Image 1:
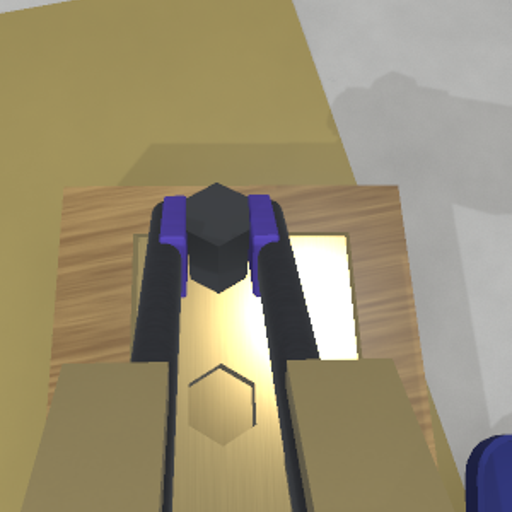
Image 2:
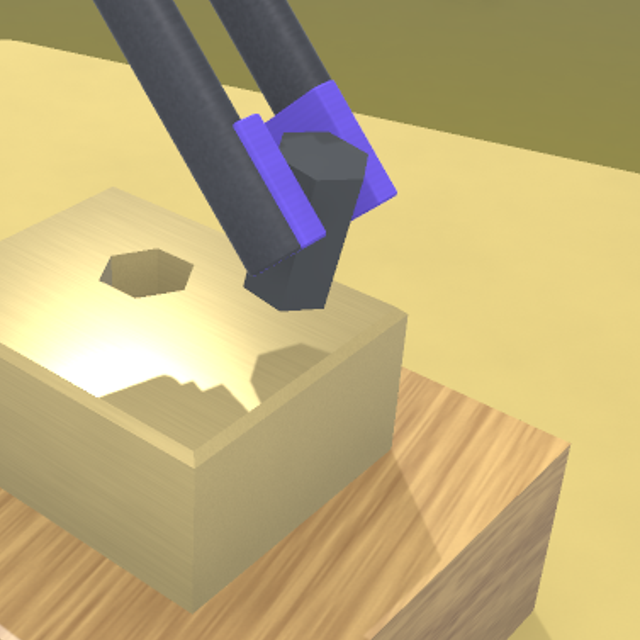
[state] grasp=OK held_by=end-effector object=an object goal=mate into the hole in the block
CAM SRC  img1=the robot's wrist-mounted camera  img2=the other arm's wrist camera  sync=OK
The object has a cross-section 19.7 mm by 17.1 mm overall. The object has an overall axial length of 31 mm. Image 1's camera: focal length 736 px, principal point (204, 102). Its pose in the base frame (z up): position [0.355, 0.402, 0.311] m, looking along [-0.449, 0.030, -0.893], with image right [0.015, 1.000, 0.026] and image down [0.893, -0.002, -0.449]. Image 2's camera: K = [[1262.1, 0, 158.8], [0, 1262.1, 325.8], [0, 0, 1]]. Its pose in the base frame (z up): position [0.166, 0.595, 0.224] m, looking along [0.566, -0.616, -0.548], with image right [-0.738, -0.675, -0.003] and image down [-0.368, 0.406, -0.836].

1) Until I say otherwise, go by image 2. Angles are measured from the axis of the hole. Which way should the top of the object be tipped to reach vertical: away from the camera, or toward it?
away
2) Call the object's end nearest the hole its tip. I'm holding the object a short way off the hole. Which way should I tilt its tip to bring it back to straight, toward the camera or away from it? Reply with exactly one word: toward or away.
toward
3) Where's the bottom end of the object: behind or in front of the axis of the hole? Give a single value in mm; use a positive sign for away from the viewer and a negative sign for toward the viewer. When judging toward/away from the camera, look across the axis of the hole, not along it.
-24
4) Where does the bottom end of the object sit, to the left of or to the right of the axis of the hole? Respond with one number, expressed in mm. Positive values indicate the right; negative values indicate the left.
31
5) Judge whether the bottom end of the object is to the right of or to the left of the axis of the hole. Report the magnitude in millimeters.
31 mm right
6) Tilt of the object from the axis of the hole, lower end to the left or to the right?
Left
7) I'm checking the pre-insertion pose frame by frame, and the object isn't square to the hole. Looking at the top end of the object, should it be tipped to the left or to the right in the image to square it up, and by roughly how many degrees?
To the left, about 10°
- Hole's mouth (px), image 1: (222, 403)
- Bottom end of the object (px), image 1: (218, 263)
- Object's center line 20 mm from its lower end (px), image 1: (217, 232)
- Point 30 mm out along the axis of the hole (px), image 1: (227, 394)
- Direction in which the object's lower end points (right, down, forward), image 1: [0.02, 0.60, 0.80]
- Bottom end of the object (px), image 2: (286, 284)
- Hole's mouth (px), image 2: (146, 272)
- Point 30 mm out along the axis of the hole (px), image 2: (145, 153)
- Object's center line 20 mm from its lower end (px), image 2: (309, 204)
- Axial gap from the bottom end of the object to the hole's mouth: 12 mm
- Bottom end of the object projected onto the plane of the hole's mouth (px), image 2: (283, 334)
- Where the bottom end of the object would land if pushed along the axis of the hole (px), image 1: (216, 273)
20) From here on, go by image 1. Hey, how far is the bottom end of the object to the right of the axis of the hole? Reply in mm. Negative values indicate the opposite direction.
-1
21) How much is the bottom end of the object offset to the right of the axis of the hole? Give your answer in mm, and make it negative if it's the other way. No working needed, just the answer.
-1
